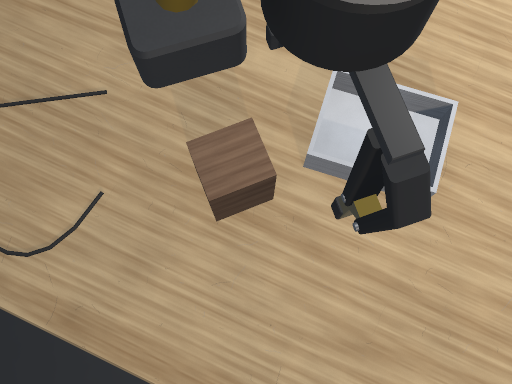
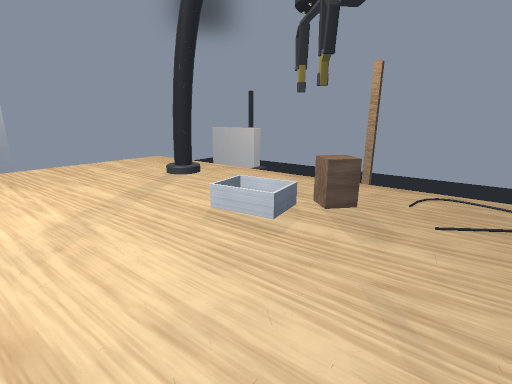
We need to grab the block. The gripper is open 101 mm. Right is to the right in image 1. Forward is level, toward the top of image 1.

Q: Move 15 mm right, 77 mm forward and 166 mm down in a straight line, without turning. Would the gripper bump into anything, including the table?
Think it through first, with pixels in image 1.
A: Path of the gripper's tip: [310, 121] to [306, 111]
Height above the table: 189 mm to 22 mm
After 166 mm, a finger hits the tray at [333, 161].
Answer: Yes.
